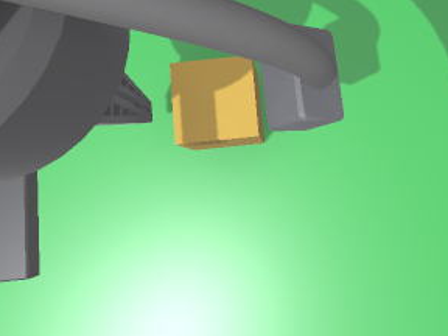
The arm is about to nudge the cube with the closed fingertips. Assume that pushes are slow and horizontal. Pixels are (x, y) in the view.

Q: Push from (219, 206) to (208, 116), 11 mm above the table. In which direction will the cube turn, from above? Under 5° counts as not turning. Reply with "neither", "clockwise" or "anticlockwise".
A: clockwise
